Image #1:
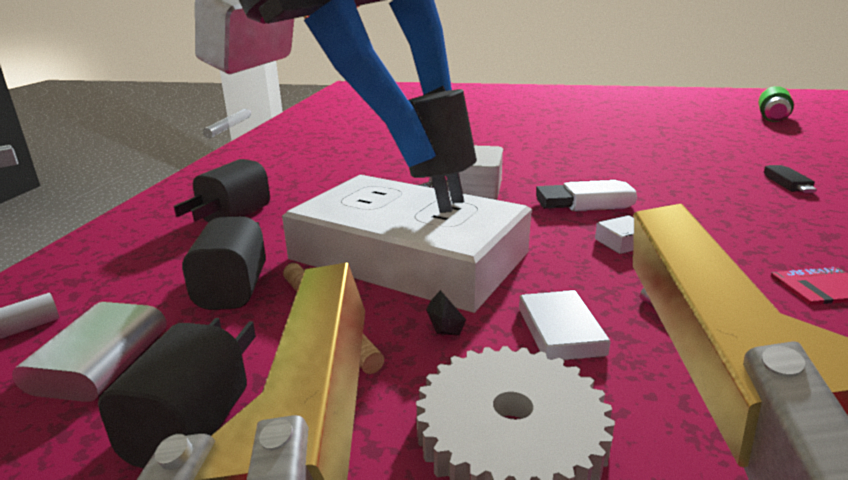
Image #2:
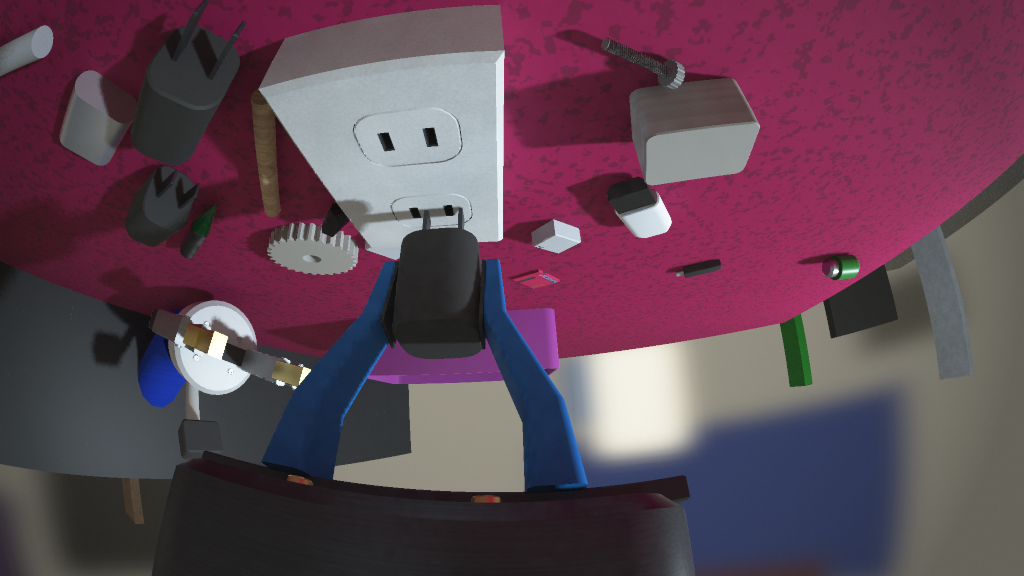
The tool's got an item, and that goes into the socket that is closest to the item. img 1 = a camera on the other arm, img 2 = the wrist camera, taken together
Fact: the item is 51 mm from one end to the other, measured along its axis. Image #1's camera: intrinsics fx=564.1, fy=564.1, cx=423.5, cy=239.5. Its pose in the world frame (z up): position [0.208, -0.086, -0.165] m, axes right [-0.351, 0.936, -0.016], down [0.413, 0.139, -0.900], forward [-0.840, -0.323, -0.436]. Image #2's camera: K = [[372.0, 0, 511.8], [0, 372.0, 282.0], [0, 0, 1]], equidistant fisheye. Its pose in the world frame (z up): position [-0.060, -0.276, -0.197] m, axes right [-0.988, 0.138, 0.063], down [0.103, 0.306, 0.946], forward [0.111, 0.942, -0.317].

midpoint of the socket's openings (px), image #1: (446,212)
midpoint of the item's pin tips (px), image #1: (452,207)
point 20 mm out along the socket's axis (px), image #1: (446,171)
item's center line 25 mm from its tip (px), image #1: (441,155)
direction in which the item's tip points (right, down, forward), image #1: [0.22, 0.92, 0.31]
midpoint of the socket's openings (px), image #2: (432,211)
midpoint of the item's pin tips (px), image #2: (444,213)
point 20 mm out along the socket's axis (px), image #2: (430,261)
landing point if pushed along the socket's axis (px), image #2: (444,211)
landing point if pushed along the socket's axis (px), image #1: (452,209)

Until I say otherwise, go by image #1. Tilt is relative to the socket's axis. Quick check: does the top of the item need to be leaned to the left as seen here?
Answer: No.

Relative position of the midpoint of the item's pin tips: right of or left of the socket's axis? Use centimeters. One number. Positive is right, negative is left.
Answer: 0.3

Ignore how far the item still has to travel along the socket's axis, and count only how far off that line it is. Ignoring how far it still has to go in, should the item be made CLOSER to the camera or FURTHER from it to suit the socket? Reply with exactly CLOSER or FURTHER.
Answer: CLOSER

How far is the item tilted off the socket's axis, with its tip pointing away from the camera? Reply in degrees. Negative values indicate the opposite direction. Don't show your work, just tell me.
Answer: -7

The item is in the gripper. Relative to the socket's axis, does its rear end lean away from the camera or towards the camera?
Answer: away

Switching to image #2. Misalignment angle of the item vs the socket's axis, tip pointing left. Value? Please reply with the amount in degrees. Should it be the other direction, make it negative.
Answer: -2
